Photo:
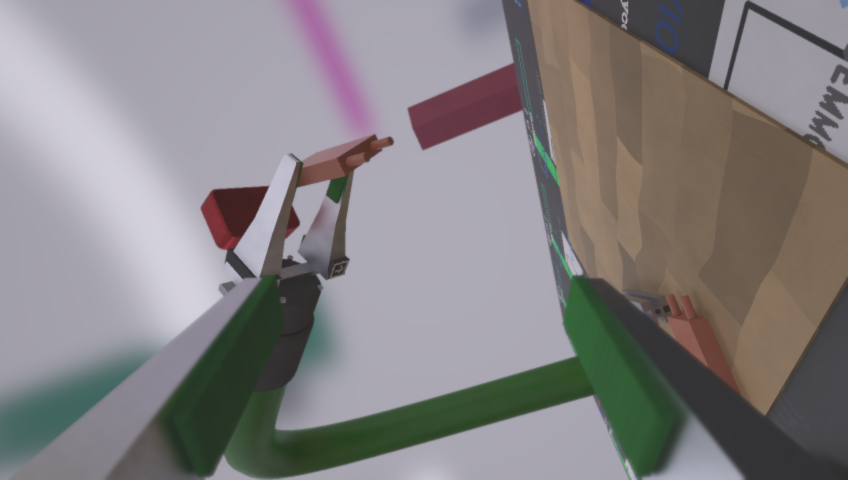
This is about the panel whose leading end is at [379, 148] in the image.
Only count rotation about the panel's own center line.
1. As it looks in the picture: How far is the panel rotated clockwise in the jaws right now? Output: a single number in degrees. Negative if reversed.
-23
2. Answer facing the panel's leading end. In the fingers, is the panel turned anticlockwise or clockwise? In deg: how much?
23° anticlockwise
